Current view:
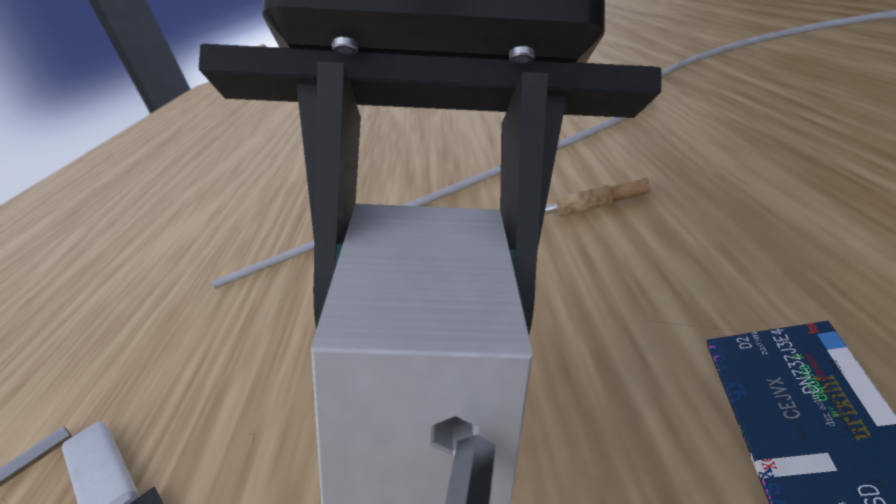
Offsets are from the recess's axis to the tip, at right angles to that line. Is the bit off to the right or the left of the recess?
It's off to the right.
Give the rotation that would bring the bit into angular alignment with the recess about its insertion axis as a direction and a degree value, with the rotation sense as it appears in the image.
clockwise 3 deg
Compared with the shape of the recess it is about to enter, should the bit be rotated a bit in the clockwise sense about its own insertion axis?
Yes
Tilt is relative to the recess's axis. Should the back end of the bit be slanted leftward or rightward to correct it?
It should be slanted rightward.
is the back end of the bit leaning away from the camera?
no
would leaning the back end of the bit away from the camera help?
yes
